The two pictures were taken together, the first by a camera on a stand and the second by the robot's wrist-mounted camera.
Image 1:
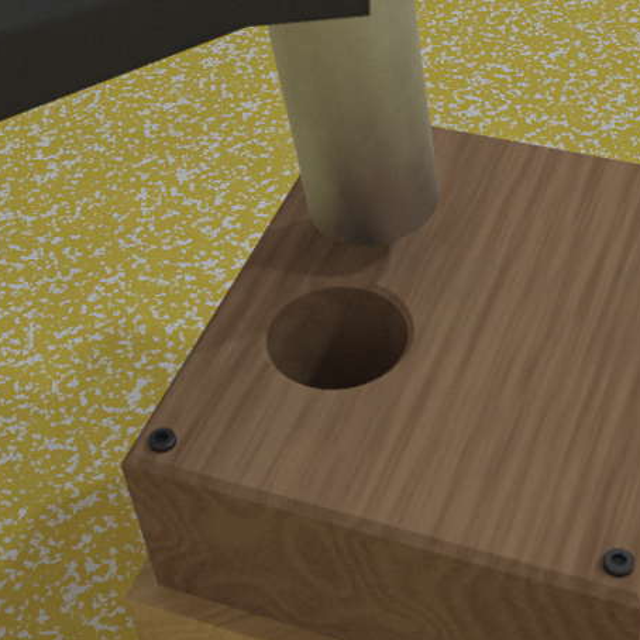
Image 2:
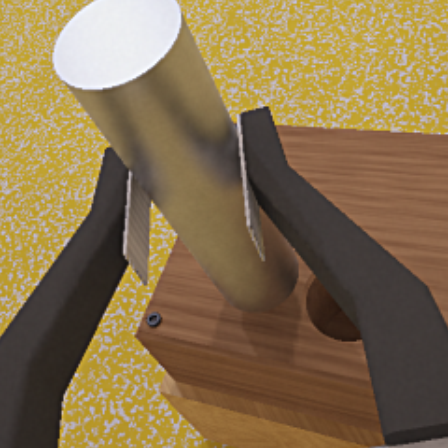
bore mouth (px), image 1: (336, 332)
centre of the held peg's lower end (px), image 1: (374, 200)
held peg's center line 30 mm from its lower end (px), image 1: (349, 61)
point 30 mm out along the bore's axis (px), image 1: (322, 201)
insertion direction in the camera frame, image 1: [0.07, 0.65, 0.76]
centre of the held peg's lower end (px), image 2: (258, 273)
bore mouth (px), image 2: (349, 297)
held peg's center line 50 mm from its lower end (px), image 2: (201, 179)
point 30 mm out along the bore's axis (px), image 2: (330, 240)
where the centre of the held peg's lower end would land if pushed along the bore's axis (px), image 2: (266, 289)
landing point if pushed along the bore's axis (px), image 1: (376, 239)
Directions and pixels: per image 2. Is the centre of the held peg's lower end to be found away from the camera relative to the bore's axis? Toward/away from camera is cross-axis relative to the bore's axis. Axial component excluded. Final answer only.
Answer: yes
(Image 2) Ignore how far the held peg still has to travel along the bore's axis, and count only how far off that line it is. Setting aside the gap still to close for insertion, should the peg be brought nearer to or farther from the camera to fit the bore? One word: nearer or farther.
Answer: nearer
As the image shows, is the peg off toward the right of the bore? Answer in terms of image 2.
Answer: No
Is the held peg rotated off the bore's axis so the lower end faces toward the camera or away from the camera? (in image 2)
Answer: away
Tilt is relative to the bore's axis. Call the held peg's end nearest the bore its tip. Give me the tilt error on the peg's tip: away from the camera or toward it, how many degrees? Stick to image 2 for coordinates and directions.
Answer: Away from the camera, 5°
